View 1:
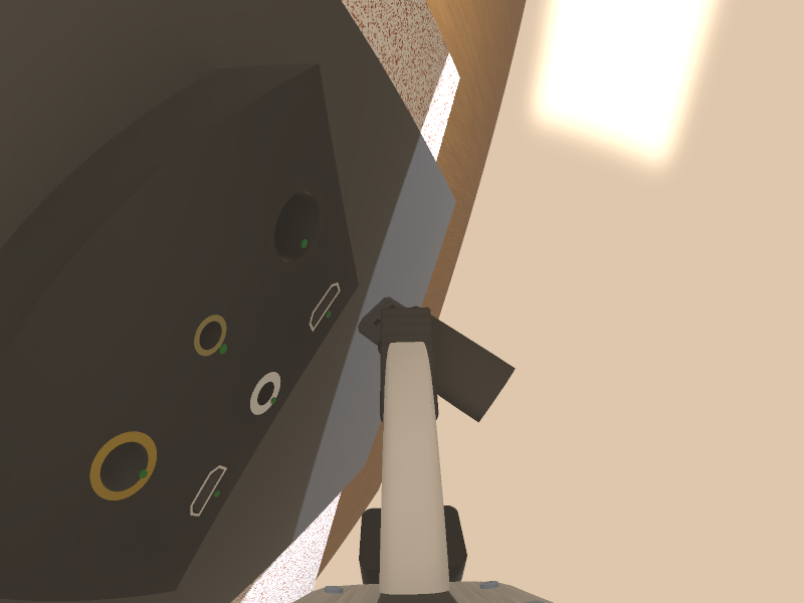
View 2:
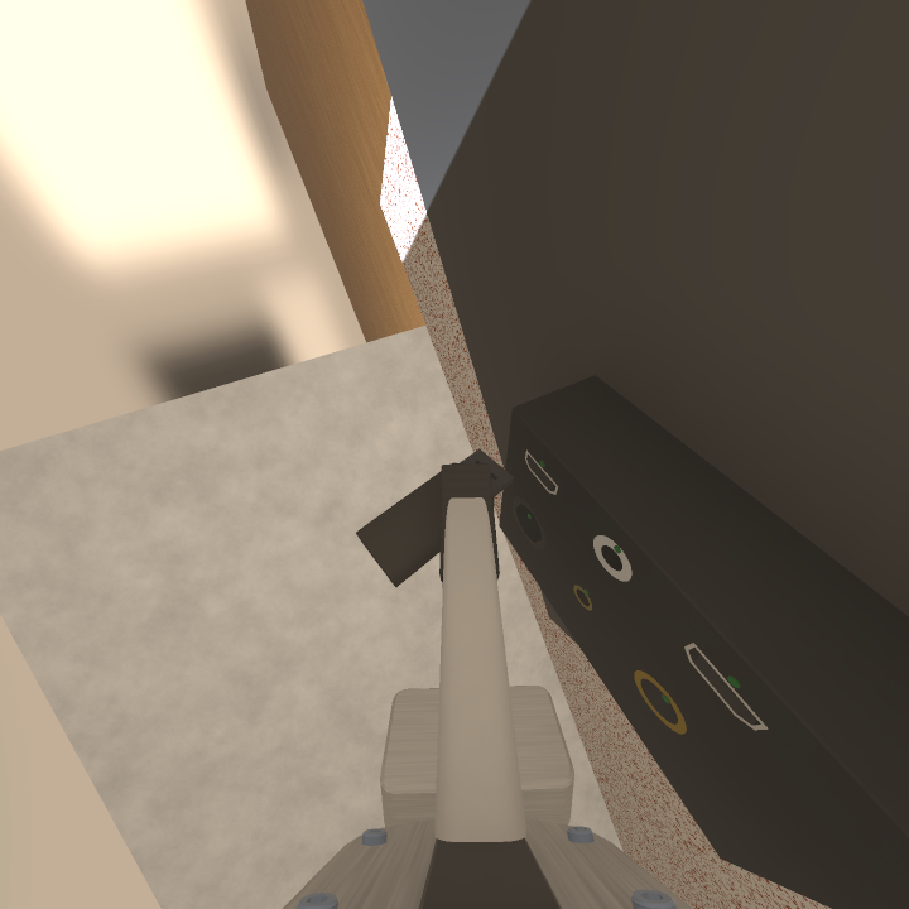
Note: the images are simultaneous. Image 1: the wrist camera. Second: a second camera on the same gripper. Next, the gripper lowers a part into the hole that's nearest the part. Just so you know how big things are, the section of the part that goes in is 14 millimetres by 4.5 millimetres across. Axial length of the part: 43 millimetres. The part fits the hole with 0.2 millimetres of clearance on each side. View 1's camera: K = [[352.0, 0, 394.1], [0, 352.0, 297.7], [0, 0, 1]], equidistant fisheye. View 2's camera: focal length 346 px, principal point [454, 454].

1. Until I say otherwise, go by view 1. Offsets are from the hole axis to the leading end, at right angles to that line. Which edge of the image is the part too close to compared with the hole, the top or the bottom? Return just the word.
top

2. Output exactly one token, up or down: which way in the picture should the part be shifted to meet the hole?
down

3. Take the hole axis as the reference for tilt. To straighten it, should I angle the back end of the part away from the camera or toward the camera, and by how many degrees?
Away from the camera, 7 degrees

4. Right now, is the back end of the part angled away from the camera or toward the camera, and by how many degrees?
Toward the camera, 7 degrees

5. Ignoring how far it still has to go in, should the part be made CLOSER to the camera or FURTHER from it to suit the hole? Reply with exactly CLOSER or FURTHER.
CLOSER

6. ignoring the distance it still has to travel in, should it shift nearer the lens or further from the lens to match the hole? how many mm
nearer the lens, 6.9 mm

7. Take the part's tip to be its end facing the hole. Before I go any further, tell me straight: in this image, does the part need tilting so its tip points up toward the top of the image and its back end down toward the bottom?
No

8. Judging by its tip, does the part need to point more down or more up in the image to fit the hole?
down

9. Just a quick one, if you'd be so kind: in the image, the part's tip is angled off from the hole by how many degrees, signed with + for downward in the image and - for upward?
-12°
